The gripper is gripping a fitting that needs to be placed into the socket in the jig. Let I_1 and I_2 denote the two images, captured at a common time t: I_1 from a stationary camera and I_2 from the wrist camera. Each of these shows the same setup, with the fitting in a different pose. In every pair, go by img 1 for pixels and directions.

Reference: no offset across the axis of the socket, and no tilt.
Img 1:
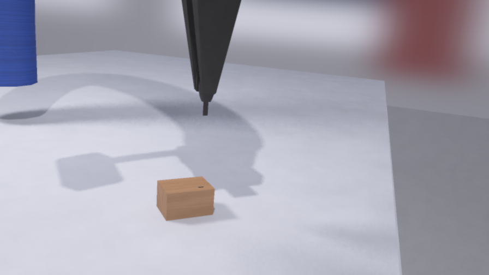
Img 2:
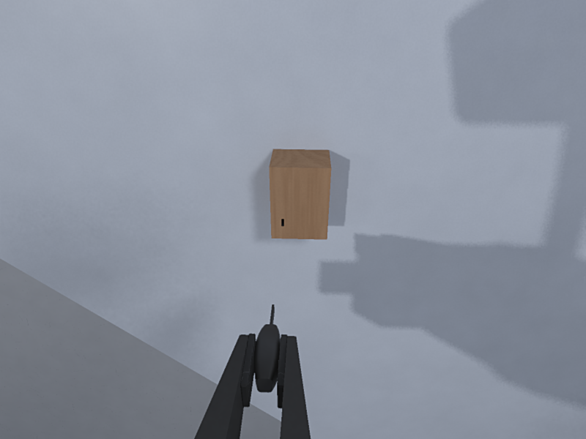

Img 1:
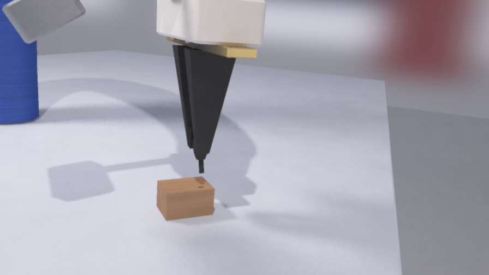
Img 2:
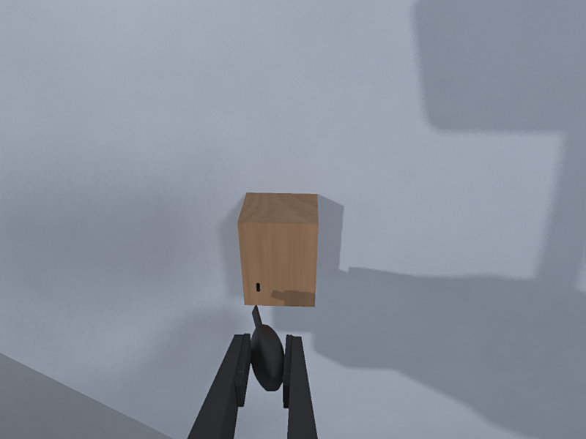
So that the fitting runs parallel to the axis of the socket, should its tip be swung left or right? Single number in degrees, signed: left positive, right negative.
+6
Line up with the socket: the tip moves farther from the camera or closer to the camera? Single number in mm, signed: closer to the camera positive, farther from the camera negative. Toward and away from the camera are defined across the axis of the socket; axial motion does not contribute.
0.0
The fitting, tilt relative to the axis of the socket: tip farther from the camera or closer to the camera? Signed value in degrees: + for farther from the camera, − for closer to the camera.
-17
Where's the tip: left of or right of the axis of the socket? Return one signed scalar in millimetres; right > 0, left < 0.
0.0
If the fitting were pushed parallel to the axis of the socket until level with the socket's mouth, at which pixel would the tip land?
[200, 187]

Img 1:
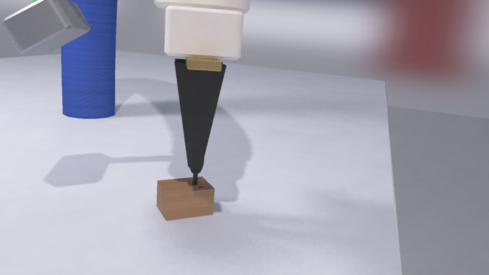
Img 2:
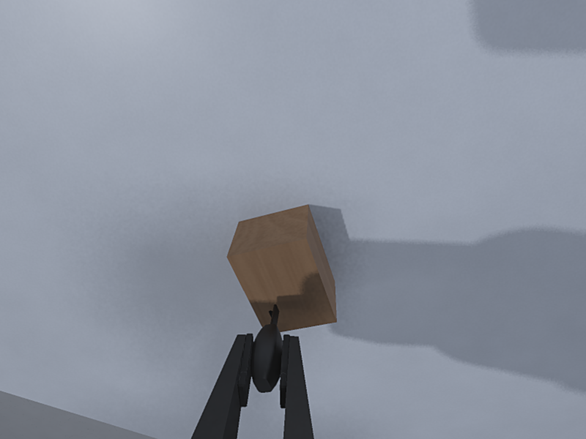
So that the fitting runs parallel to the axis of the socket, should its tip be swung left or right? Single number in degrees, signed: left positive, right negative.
0
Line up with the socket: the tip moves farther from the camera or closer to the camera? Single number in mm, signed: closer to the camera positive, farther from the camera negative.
+1.6
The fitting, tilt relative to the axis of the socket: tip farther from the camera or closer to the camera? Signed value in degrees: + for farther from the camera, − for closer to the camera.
+2
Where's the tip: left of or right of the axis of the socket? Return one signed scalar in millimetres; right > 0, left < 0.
-4.8
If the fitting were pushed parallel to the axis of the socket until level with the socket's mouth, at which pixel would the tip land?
[194, 186]

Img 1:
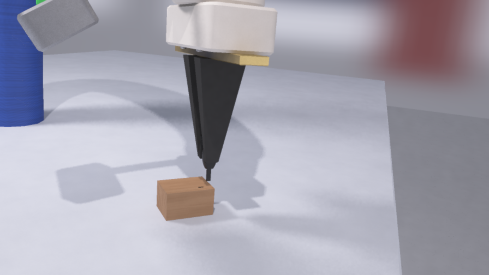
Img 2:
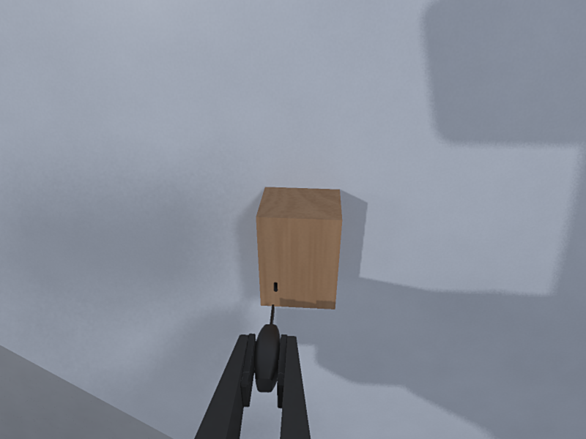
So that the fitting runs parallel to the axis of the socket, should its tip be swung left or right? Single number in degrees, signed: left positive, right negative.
0
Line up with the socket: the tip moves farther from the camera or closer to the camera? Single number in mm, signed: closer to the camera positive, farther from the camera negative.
+1.8
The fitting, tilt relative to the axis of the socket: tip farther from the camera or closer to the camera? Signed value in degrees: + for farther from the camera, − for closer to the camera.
-2
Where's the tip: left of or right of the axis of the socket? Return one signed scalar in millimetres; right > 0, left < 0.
+5.4
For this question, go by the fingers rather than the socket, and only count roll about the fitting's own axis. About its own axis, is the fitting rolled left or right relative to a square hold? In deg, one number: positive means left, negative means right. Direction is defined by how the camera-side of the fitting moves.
0
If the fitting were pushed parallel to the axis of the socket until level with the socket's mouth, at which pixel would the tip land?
[207, 186]

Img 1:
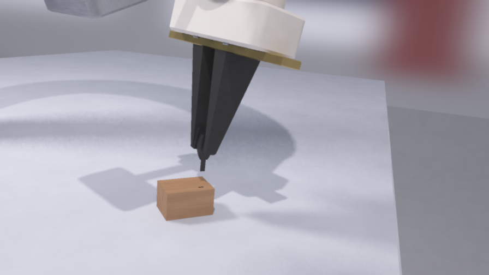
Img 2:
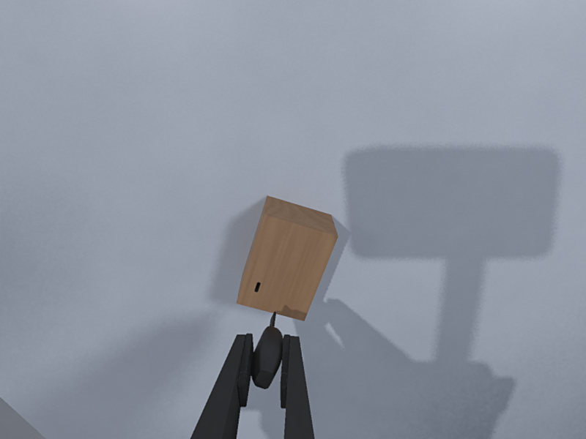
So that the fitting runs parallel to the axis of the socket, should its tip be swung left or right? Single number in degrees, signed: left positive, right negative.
-2
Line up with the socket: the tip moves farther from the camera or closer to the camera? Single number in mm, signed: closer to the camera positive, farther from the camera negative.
+8.5
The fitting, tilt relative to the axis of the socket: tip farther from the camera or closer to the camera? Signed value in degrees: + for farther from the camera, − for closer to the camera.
+3
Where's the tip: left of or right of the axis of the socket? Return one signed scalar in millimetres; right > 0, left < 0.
+0.4
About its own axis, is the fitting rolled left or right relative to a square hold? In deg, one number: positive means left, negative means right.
+22
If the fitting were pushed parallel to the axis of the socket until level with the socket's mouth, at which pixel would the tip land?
[201, 183]
